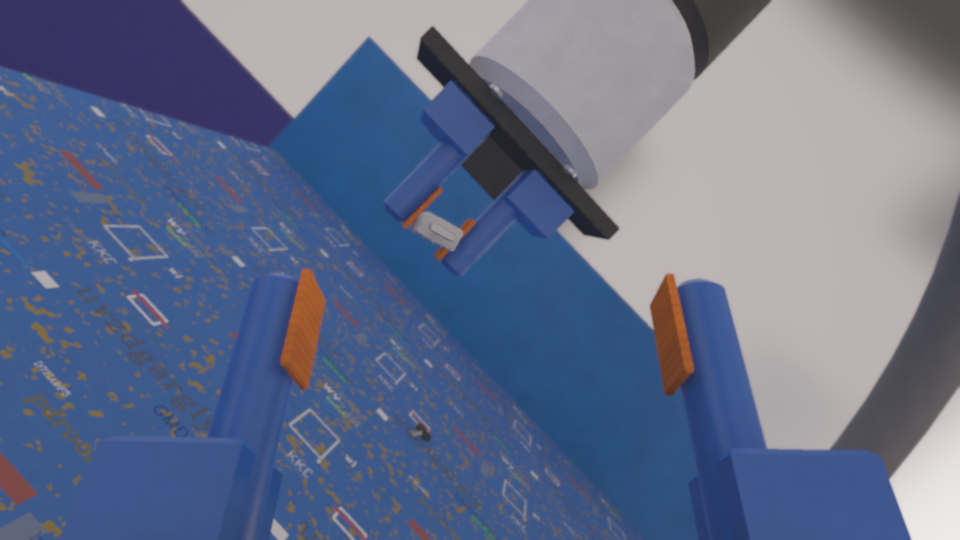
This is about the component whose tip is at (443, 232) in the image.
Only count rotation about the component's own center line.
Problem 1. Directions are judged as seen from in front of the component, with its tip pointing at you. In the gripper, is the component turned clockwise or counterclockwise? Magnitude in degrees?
15° counterclockwise

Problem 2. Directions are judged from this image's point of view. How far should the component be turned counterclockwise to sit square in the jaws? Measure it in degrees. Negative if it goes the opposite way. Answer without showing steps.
-15

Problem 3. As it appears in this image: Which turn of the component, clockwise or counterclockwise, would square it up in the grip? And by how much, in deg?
15° clockwise
